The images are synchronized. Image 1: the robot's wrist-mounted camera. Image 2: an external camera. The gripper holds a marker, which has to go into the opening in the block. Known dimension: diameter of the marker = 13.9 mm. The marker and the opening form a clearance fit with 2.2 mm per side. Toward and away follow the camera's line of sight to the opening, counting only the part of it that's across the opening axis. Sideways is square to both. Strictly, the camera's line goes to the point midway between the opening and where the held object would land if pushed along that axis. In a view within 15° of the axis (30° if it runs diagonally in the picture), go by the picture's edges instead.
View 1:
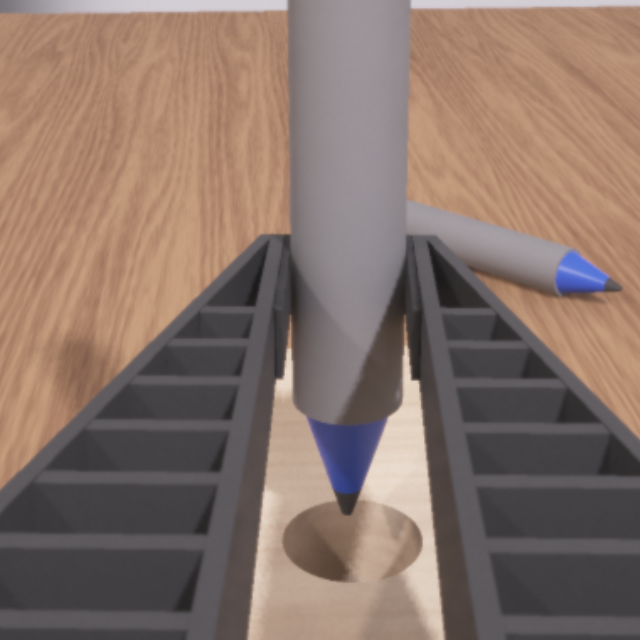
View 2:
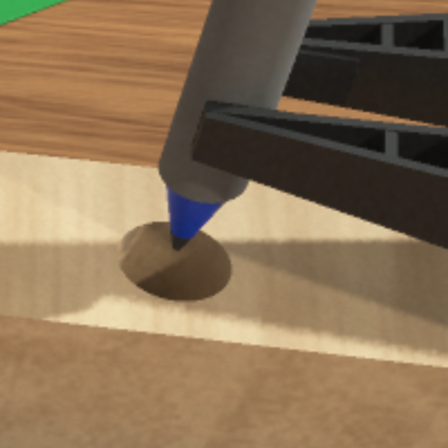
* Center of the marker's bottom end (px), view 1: (347, 512)
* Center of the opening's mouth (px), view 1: (352, 539)
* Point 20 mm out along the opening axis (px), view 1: (353, 402)
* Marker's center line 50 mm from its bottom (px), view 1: (348, 142)
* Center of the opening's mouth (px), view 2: (174, 261)
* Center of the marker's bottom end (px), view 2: (176, 247)
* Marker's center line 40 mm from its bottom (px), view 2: (243, 57)
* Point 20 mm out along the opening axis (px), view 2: (205, 171)
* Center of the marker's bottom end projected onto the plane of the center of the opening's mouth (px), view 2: (171, 263)
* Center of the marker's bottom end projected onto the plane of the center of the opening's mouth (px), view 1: (347, 536)

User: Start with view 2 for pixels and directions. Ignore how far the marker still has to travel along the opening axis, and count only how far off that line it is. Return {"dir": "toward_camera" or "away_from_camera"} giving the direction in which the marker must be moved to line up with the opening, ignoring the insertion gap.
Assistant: {"dir": "away_from_camera"}
